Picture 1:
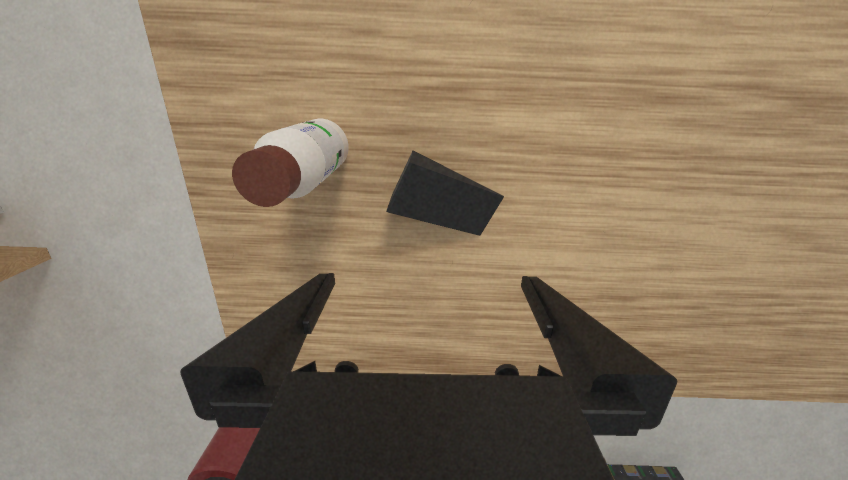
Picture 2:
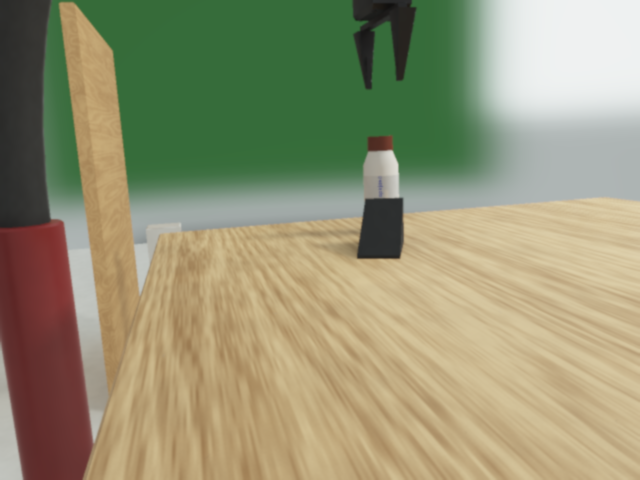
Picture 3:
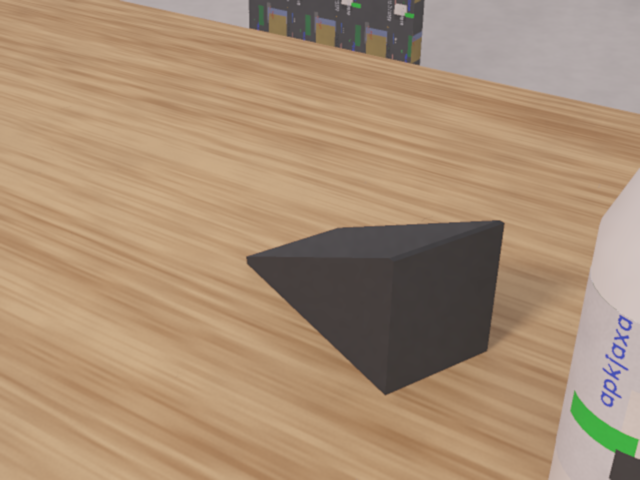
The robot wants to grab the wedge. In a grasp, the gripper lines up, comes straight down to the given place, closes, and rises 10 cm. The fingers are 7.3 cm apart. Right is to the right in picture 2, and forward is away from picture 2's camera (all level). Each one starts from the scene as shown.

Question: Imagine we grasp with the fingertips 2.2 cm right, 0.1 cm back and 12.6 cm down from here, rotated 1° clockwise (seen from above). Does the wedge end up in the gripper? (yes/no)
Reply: no

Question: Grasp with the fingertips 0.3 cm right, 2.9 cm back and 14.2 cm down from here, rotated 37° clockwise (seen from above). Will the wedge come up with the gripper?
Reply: No.

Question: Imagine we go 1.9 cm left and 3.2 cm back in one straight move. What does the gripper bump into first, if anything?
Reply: Nothing
